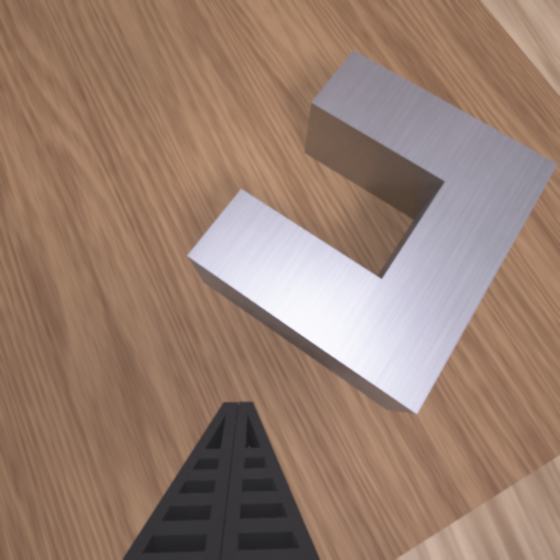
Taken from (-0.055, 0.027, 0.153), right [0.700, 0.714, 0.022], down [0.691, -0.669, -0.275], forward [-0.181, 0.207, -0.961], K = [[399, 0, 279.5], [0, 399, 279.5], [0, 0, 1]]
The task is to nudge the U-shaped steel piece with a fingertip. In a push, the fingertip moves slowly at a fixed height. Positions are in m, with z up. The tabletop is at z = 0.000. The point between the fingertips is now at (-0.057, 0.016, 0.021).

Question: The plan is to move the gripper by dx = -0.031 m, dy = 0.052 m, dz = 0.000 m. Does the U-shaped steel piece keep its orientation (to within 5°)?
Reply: No

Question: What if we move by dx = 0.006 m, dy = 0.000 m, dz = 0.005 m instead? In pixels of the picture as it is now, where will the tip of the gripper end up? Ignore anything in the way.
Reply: (251, 433)
